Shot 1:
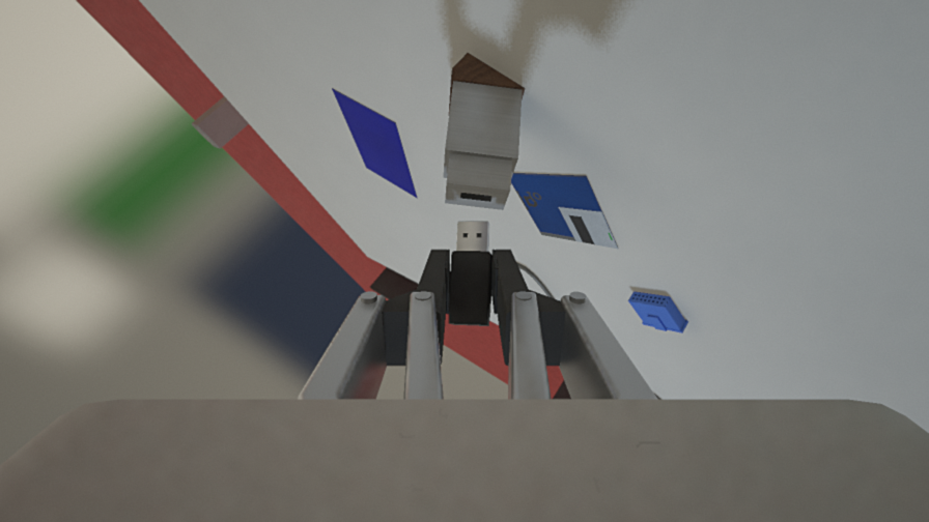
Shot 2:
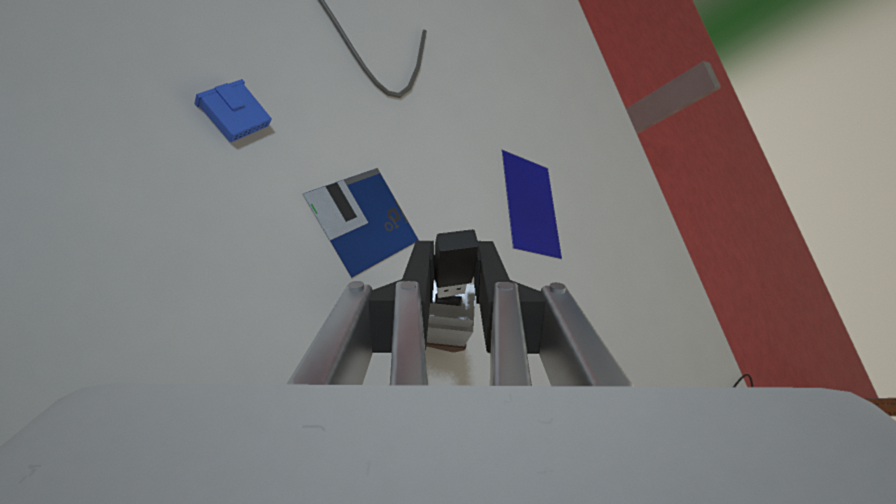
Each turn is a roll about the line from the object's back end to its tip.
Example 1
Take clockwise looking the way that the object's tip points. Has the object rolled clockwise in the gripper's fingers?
no
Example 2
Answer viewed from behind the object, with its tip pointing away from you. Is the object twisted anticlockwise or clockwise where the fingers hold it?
anticlockwise
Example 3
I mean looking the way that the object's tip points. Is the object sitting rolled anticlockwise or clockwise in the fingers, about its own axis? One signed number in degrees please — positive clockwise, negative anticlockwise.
-11
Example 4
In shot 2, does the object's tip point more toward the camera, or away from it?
away
